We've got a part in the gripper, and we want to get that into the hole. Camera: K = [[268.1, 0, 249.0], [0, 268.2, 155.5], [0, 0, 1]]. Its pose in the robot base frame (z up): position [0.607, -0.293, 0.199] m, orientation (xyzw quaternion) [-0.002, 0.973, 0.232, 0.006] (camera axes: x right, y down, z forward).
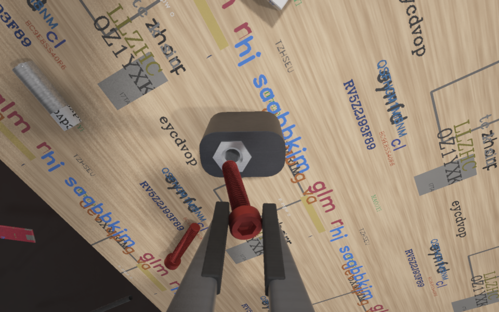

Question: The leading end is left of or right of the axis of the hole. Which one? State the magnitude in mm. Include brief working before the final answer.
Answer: Leading end at (229,166), hole at (232,157)
Gap along the axis ≈ 8.4 mm
Pushed straight in, it lands at (230,160)
Its miss has a component of 1.1 px left
Scale that way ≈ 1.52 px/mm
Offset = 1.1 / 1.52 = 0.7 mm
Answer: Left, 0.7 mm

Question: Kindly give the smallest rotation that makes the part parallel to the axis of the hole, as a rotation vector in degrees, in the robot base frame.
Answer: [1, 12, 0]

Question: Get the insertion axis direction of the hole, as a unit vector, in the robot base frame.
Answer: [0.00, 0.00, -1.00]

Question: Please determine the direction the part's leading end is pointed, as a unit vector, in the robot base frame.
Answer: [0.21, -0.01, -0.98]

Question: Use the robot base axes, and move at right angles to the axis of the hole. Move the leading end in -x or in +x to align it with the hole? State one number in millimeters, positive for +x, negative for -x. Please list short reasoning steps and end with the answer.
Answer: Move right ≈ 0.7 mm, along [-0.99, 0.17, 0.00]
Move away from the camera ≈ -2.6 mm, along [0.17, 0.99, 0.00]
x: 0.7 × -0.99 + -2.6 × 0.17 = -1.1 mm
Answer: -1.1

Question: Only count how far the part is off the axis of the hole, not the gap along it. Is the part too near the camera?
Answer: No

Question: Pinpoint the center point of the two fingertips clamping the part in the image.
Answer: (245,210)

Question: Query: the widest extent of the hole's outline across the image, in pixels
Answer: 16 px

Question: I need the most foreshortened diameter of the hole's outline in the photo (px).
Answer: 14 px

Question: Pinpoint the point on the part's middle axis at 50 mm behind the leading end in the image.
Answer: (244,218)

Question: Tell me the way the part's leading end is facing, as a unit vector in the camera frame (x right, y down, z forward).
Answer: [-0.20, -0.45, 0.87]

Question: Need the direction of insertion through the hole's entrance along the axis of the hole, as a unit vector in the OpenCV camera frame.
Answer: [0.01, -0.45, 0.89]

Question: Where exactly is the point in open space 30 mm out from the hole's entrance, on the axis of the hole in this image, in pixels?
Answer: (228,181)

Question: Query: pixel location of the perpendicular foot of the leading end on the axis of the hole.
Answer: (231,163)
